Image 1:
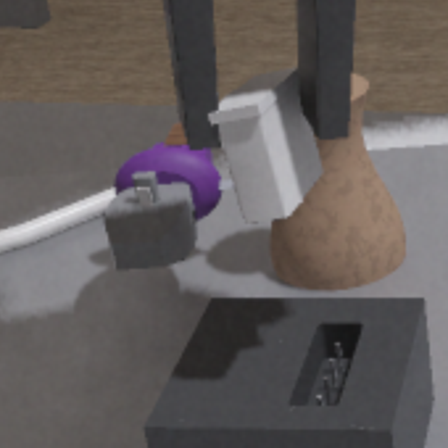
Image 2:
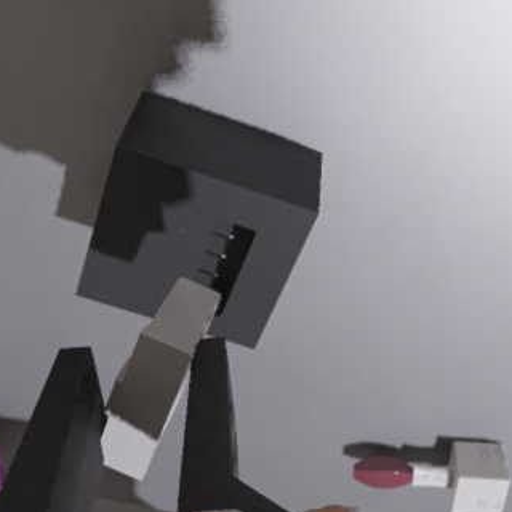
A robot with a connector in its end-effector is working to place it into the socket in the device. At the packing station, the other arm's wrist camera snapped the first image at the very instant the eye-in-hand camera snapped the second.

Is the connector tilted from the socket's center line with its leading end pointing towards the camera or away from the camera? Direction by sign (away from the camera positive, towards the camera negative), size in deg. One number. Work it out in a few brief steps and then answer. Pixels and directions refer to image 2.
If it were straight, the connector would be seen about 46° from end-on
It's seen about 37° from end-on
Its back end leans 46 - 37 = 9° towards the camera, so its leading end points away from the camera
Final answer: +9

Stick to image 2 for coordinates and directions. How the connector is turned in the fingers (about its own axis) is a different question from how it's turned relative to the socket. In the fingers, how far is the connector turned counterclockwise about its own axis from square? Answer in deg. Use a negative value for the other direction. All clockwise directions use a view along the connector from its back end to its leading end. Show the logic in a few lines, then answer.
Across its leading end, its midline runs from (158, 331) to (199, 349)
Square in the fingers, that would run from (157, 339) to (200, 341)
So it's rolled about 25° clockwise
Final answer: -25

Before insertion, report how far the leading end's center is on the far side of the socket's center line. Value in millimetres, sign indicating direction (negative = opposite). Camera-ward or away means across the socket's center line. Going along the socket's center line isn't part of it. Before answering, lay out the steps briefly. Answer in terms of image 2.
Image 2: leading end at (179, 340), socket at (218, 270)
Image 1: leading end at (286, 197), socket at (327, 362)
Let g be the gap along the axis, d the offset away from image 2's camera, and s the offset to the right in image 2
s ≈ -4.7 mm
In image 2 it looks 14.5 mm out along the axis: 0.65 g + 0.76 d + 0.02 s = 14.5
In image 1 it looks 30.8 mm out along the axis: 0.84 g - 0.54 d - 0.09 s = 30.8
Solving: g = 31.3 mm, d = -7.6 mm
Final answer: -7.6

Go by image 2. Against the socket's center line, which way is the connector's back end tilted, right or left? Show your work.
Leading end at (179, 340)
20 mm back along its center line: (142, 406)
If it were straight, that would be at (157, 425)
The difference has a component of 18.4 px left
At about 6.04 px/mm, that's 18.4 / 6.04 = 3.0 mm
Its back end leans asin(3.0 / 20) = 9° that way, so its leading end points right
Final answer: Left

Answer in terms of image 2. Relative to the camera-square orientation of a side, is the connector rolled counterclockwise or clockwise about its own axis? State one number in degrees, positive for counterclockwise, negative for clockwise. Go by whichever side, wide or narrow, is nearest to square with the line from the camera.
+6
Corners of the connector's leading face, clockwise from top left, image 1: (283, 179), (324, 172), (289, 218), (243, 226)
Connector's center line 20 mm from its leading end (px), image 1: (257, 93)
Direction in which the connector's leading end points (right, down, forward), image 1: [0.23, 0.93, 0.28]
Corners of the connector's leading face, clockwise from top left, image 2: (179, 274), (222, 293), (178, 401), (138, 384)
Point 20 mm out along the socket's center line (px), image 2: (205, 331)
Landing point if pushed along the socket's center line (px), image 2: (204, 239)
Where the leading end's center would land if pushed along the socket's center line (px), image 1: (307, 341)

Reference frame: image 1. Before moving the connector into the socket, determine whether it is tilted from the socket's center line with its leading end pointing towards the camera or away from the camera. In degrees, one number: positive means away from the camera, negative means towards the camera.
-11

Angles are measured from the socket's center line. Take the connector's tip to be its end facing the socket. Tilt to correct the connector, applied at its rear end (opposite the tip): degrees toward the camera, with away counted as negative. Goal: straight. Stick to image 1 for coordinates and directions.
11°

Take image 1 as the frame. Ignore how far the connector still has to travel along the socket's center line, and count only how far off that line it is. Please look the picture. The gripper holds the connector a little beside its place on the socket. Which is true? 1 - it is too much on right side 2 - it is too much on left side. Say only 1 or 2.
2
